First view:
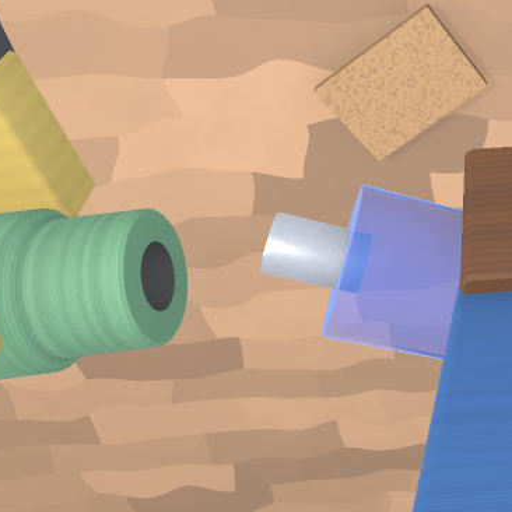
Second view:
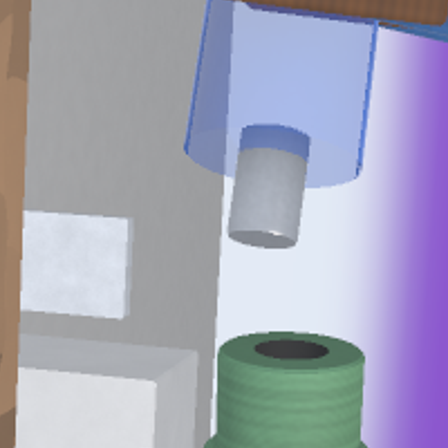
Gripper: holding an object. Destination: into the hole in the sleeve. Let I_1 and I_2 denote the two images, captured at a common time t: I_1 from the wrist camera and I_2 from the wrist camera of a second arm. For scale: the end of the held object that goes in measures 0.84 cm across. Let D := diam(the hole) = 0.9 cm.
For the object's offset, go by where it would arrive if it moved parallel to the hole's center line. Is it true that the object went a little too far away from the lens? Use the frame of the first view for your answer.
Yes

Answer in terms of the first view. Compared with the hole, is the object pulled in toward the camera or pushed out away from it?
Pushed out

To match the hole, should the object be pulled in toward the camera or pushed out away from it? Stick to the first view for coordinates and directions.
Pulled in

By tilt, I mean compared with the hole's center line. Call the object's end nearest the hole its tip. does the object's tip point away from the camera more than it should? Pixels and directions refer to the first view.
no

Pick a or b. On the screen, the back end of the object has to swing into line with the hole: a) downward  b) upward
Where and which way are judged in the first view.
b

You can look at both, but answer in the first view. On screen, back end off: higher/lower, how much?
Lower, 21°

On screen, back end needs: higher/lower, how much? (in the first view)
Higher, 21°

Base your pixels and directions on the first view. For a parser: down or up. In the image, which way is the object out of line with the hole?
up
